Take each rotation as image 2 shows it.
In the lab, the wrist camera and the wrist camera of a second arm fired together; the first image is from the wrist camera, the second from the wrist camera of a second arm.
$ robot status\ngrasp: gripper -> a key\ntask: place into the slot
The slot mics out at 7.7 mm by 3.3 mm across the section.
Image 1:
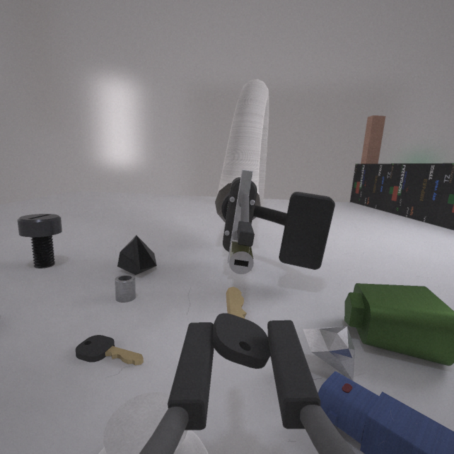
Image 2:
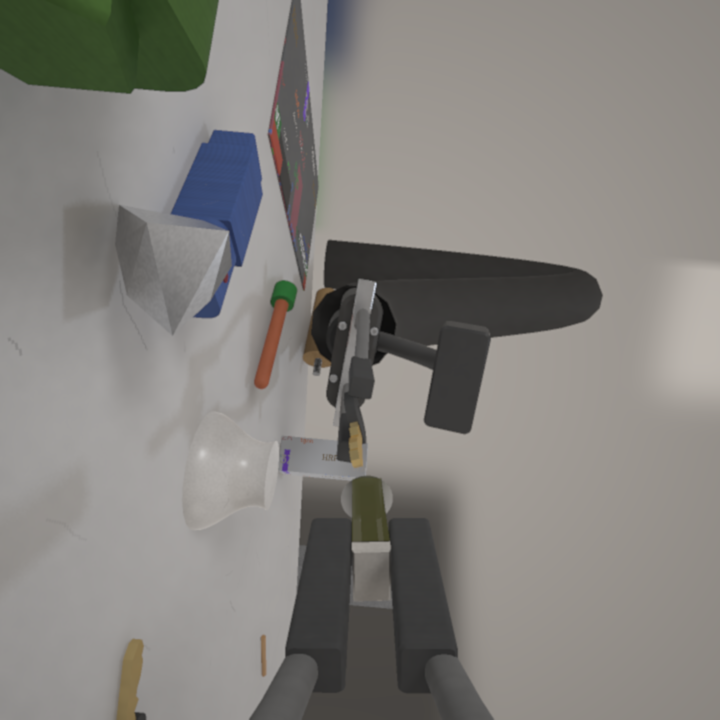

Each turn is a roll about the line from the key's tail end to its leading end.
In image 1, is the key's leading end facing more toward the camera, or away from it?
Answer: Away
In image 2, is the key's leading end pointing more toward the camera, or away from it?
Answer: Toward
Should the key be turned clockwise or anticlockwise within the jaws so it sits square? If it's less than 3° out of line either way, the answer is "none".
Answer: Clockwise
